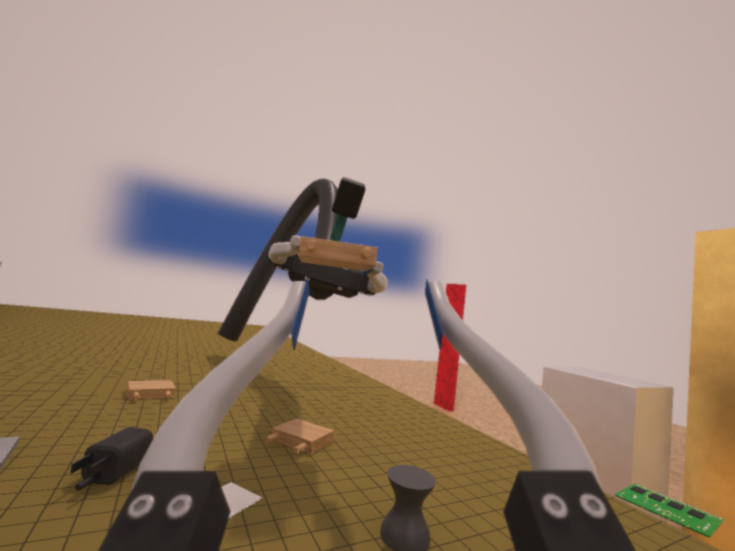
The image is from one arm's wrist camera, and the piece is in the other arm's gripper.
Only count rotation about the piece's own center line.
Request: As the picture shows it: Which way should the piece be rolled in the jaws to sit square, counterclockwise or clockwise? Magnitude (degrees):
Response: Clockwise, 9°
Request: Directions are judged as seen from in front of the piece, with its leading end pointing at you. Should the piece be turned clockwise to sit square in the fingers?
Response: Yes
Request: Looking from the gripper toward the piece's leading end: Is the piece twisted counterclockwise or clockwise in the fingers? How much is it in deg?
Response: Clockwise, 9°
